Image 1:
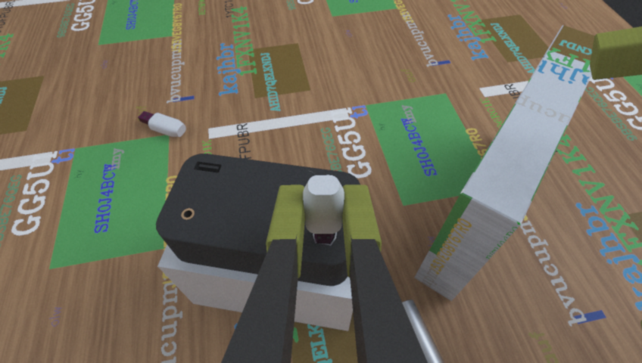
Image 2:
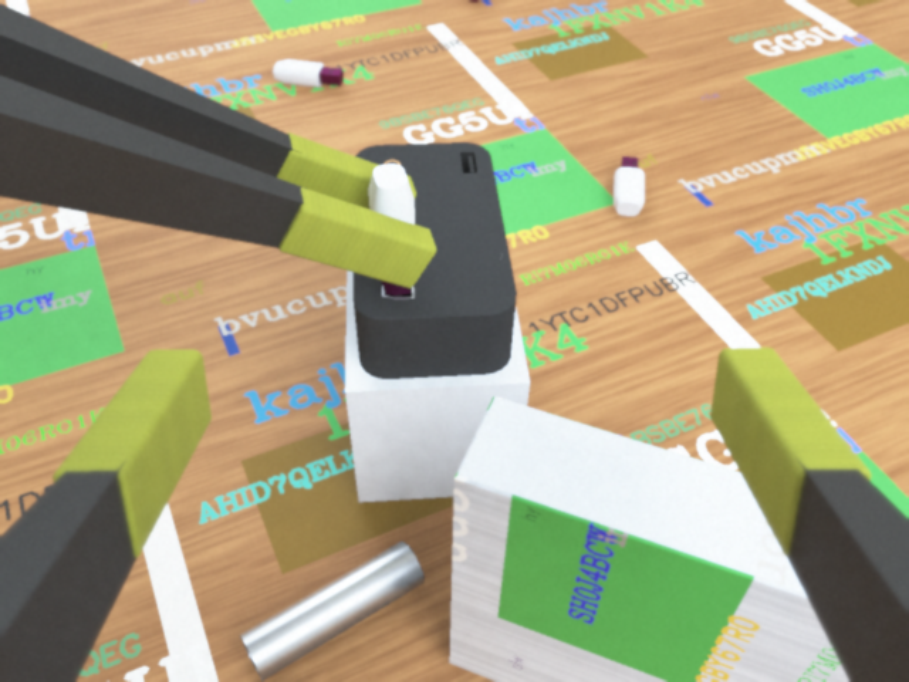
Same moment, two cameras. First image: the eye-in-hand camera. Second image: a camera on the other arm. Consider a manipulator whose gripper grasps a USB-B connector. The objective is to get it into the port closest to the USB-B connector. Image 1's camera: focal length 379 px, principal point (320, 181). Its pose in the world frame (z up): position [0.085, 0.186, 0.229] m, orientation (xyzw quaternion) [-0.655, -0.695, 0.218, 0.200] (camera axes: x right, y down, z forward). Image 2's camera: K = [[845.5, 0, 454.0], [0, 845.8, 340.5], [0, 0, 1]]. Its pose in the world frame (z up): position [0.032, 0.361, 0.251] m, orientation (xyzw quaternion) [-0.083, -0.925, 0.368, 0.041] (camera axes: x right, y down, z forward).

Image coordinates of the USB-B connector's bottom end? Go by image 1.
(323, 235)
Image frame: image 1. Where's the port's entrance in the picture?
(324, 234)
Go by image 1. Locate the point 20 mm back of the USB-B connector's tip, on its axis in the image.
(323, 211)
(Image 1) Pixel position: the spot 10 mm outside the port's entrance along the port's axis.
(324, 223)
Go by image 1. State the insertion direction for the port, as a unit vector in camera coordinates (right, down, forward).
[0.01, 0.57, 0.82]
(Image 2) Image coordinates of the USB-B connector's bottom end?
(395, 286)
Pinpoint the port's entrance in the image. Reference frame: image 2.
(397, 287)
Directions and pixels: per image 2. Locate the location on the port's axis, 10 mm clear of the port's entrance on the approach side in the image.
(396, 261)
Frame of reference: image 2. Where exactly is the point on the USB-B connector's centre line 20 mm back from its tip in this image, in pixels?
(392, 232)
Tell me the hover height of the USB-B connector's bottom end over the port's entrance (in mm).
0.2 mm
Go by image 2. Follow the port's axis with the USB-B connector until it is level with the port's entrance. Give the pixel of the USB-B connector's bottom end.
(395, 286)
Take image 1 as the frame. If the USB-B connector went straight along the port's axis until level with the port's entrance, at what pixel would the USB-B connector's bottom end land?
(323, 235)
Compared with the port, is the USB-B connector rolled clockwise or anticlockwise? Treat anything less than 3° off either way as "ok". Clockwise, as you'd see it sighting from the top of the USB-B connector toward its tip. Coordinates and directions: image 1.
anticlockwise
